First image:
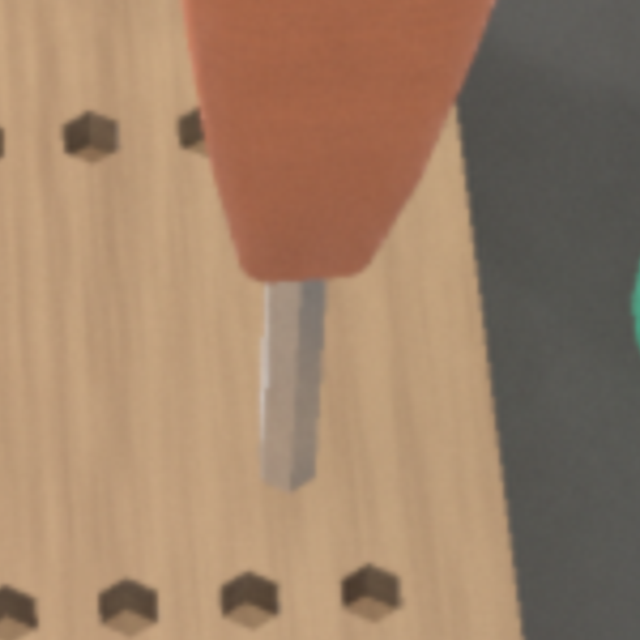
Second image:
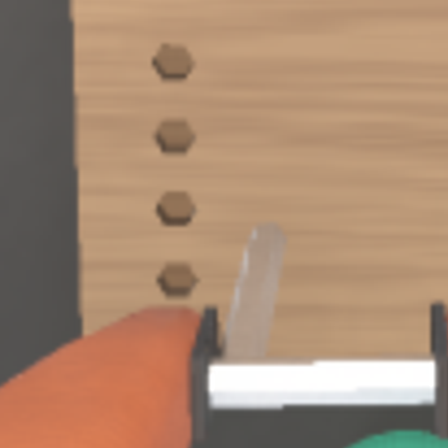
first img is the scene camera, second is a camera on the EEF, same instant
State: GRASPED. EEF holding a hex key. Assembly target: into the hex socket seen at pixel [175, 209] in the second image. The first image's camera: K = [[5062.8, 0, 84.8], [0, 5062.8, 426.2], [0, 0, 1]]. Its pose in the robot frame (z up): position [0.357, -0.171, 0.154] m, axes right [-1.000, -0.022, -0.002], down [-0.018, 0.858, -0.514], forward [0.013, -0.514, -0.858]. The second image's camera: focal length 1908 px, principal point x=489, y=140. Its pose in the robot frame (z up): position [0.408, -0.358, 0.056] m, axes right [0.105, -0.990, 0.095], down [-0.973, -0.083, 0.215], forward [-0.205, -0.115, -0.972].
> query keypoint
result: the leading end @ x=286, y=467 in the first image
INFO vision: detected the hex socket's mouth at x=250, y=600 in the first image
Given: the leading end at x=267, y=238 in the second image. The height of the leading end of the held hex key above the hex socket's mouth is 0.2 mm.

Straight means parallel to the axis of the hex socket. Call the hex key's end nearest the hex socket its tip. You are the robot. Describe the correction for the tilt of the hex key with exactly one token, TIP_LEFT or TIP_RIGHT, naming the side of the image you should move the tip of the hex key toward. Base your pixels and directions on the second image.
TIP_LEFT
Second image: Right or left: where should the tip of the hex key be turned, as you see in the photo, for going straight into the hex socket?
left
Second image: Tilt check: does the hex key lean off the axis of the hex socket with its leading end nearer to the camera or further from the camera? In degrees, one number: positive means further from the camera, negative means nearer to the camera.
0.3
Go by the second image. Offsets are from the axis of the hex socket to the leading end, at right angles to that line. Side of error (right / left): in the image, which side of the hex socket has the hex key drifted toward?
Right
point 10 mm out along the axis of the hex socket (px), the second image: x=170, y=231
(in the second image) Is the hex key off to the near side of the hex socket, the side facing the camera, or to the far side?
far
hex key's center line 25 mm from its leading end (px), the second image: x=254, y=298
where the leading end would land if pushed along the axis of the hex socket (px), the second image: x=267, y=237
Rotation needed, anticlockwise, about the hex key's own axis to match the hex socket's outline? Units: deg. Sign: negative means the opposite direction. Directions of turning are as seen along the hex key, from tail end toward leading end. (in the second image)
-0.7
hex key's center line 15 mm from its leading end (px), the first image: x=292, y=366
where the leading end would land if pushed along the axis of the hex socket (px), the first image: x=286, y=469
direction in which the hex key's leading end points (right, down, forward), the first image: [0.01, 0.48, 0.88]
